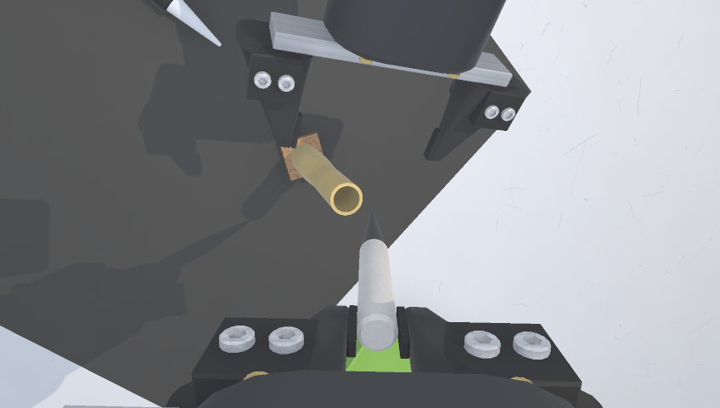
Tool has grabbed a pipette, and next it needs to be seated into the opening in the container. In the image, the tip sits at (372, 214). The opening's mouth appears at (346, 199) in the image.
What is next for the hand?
Swing the pipette's back end 18° right, pivoting on its tip. Shift the pipette 4 mm left. Then slide it straight in.
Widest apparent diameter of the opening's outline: 27 px
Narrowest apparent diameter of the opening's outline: 25 px
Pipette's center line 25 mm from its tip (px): (372, 232)
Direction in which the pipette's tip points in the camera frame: [0.01, -0.27, 0.96]
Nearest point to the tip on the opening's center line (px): (362, 214)
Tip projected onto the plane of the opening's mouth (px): (355, 198)
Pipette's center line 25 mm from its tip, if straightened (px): (392, 232)
